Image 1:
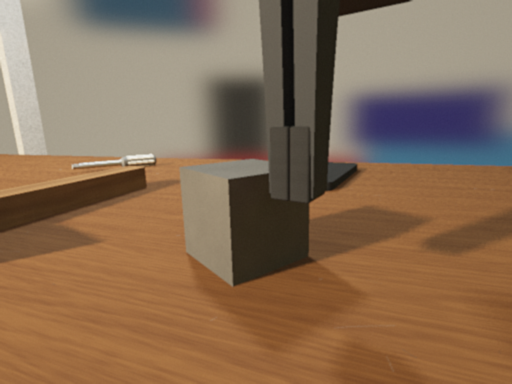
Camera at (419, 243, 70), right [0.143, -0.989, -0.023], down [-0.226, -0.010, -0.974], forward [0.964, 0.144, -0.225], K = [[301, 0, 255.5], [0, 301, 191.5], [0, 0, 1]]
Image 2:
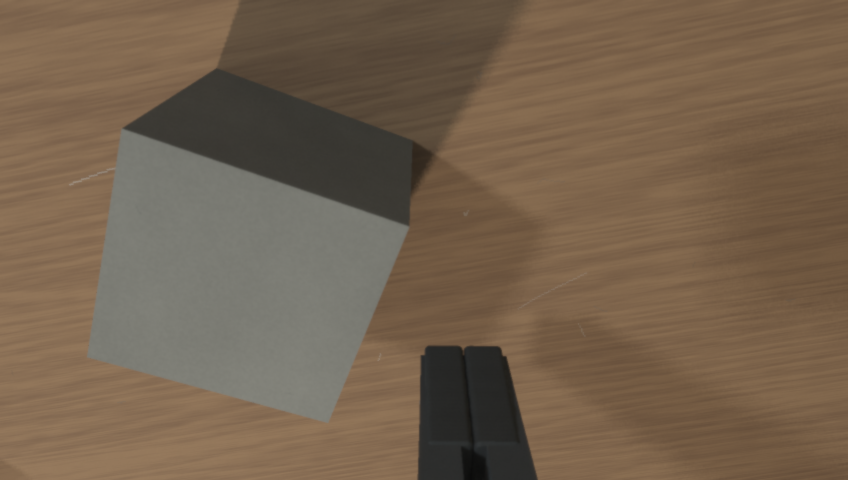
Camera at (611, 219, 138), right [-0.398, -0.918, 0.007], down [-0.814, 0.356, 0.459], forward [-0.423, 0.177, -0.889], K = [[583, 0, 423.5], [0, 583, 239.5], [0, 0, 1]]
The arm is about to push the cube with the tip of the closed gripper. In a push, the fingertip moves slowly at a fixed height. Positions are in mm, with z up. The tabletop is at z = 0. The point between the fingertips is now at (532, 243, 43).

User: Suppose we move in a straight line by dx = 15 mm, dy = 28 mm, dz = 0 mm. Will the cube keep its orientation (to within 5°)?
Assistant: No

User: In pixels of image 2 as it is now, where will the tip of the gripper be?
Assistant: (308, 365)

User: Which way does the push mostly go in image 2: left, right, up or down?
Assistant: left

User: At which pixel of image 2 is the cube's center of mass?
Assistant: (269, 235)
